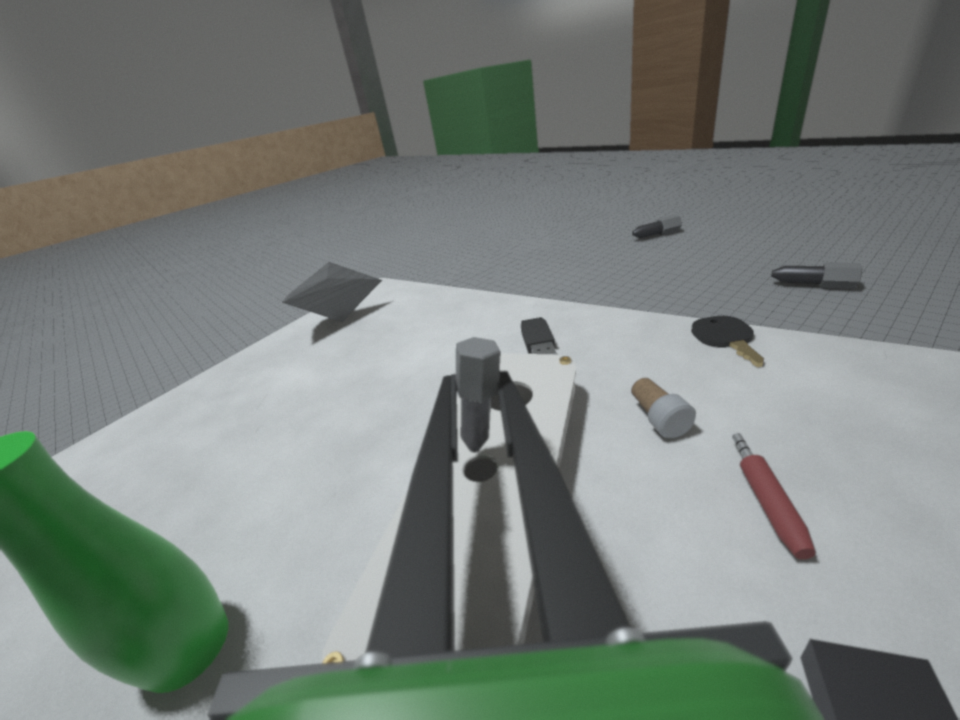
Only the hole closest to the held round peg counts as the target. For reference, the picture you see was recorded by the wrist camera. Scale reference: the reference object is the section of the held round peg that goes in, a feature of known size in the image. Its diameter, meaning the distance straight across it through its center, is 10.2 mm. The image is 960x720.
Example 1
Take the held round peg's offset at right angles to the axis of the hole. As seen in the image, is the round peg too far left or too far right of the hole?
Too far left

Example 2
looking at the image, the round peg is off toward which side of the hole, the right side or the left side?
the left side

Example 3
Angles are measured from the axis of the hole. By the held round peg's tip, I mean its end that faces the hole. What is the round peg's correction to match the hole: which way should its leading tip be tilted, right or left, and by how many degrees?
Right, 11.6 degrees

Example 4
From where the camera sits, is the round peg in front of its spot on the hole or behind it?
behind

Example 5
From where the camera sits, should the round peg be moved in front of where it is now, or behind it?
in front

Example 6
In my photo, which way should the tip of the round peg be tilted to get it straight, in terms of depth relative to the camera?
Away from the camera

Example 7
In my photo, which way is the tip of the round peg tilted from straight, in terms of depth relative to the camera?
Toward the camera

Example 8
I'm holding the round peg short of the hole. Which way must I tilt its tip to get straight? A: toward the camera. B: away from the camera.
B
